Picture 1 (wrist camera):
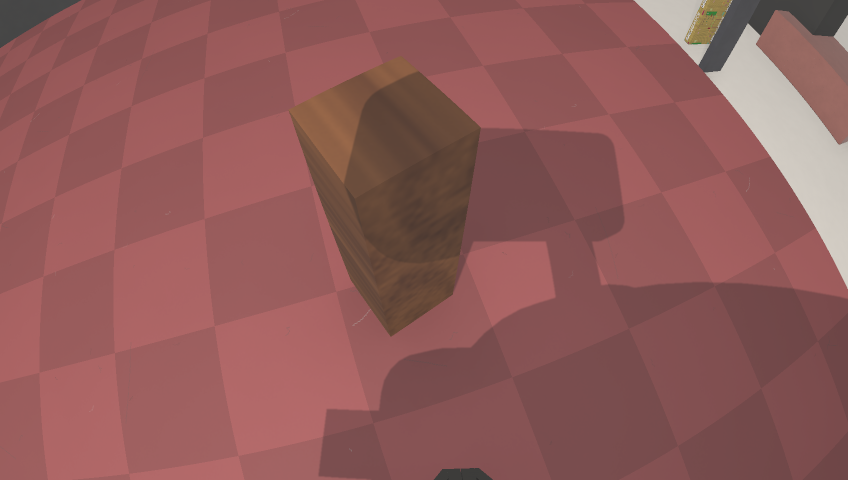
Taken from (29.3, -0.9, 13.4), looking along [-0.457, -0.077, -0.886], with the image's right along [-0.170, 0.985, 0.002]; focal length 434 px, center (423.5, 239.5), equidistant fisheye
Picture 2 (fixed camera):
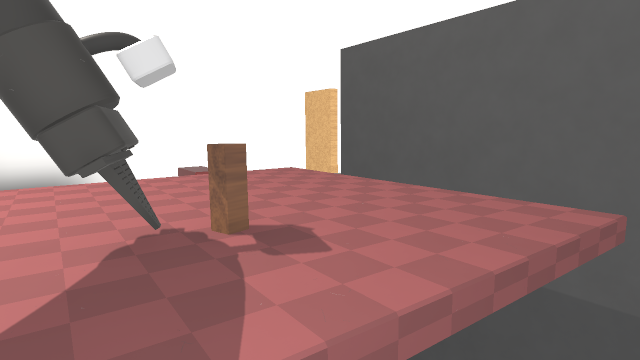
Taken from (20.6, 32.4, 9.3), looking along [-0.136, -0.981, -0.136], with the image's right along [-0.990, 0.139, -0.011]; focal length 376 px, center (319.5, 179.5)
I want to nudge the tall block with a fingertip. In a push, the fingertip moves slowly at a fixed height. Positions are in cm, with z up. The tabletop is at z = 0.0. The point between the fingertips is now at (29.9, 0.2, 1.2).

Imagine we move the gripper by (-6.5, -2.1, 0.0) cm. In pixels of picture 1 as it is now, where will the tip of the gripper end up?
(424, 249)

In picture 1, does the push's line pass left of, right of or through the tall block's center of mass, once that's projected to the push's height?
Right of it

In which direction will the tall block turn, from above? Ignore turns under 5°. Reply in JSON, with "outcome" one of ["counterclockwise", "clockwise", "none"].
{"outcome": "counterclockwise"}
